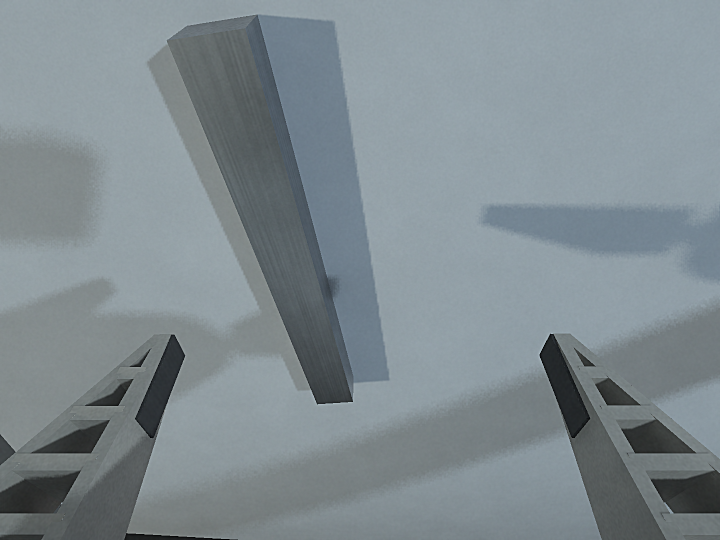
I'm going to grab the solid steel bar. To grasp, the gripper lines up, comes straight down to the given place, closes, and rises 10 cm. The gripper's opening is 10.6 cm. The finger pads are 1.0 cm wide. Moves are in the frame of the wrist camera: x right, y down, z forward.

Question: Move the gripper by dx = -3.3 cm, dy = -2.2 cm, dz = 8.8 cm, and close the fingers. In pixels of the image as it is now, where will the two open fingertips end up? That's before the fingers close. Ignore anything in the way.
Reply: (194, 270) and (401, 270)

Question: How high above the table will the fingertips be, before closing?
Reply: 0.6 cm

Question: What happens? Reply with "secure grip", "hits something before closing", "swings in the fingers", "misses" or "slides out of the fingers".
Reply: secure grip
